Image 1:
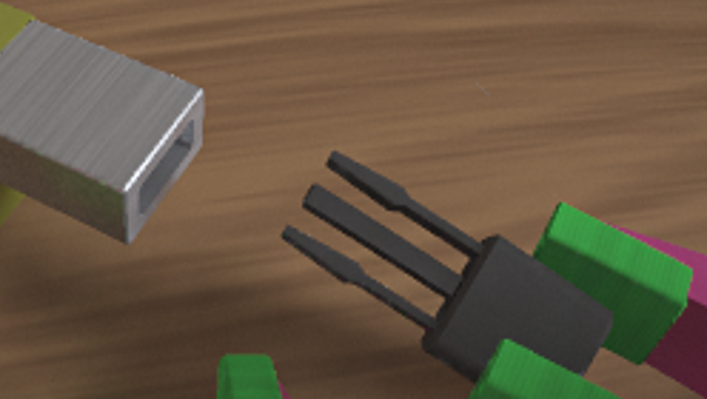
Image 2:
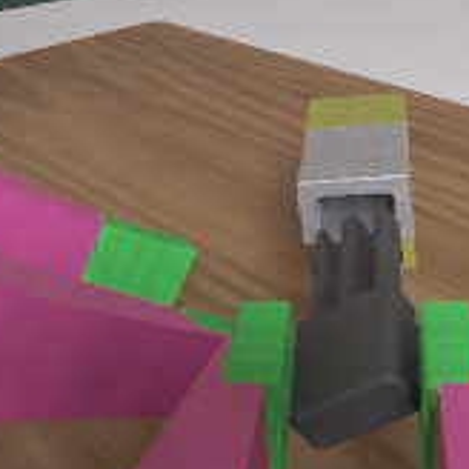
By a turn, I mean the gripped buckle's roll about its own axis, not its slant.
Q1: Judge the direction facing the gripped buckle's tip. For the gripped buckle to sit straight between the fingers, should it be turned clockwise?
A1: No
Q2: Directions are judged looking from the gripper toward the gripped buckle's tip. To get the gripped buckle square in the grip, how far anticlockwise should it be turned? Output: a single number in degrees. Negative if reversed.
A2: -31
